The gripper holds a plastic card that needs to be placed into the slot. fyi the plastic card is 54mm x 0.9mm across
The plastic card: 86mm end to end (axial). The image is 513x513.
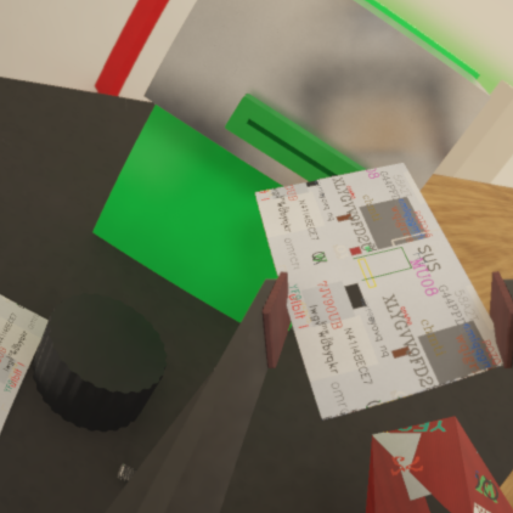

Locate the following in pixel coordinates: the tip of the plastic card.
(331, 177)
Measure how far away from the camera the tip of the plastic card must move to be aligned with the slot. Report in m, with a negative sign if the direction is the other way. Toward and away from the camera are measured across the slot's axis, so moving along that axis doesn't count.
-0.0007
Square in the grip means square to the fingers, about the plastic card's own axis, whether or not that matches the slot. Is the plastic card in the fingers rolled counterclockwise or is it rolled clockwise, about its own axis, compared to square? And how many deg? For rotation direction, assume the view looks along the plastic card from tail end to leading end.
3° clockwise
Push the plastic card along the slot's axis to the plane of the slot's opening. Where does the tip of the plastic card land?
(332, 168)
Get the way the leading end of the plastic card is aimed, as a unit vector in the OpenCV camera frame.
[-0.34, -0.65, 0.68]
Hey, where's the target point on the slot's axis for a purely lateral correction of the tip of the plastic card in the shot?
(308, 170)
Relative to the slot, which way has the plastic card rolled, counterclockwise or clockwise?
Counterclockwise
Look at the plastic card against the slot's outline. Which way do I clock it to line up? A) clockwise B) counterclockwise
A
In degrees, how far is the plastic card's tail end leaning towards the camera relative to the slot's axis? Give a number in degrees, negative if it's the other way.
-17
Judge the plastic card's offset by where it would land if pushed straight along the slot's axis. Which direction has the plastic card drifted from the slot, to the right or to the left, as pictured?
It has drifted to the right.
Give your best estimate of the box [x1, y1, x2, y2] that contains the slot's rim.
[246, 118, 375, 203]
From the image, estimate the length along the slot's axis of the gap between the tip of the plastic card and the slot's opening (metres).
0.0095
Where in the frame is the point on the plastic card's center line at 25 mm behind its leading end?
(352, 228)
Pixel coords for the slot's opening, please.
(311, 161)
